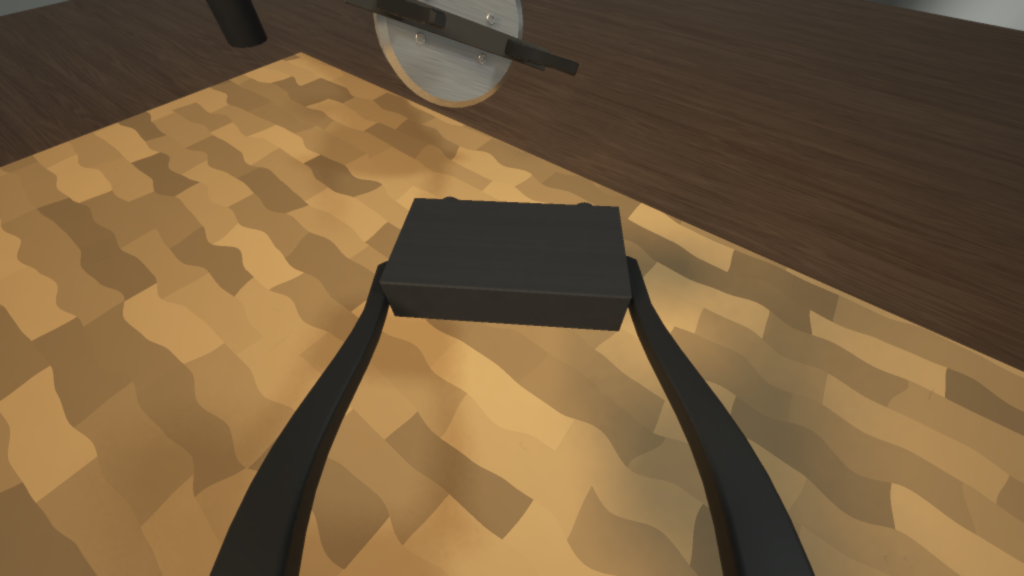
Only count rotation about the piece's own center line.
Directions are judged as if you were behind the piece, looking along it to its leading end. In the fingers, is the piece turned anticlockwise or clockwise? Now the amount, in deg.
0°
